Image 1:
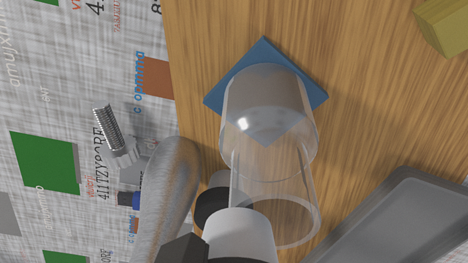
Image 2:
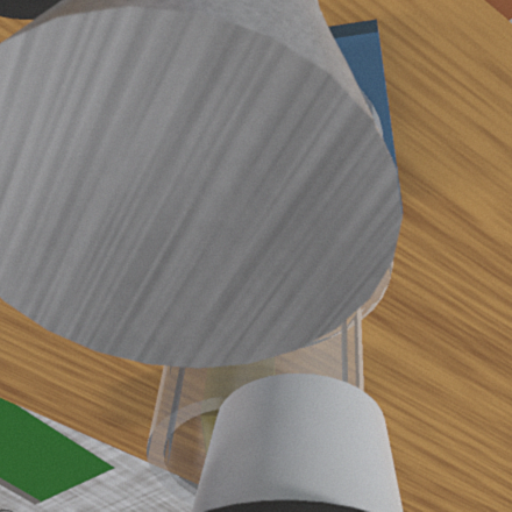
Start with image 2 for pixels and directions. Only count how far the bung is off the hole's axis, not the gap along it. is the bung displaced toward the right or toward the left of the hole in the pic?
toward the right
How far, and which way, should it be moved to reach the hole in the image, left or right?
6.3 mm left
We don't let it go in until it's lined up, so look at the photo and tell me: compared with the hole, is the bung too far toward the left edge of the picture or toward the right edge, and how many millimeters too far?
Toward the right edge, 6.3 mm
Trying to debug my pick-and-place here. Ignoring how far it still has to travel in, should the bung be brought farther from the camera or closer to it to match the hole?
Farther
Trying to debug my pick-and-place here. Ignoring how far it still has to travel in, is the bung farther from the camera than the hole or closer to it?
Closer
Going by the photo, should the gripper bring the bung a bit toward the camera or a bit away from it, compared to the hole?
A bit away from the camera, 11.6 mm.
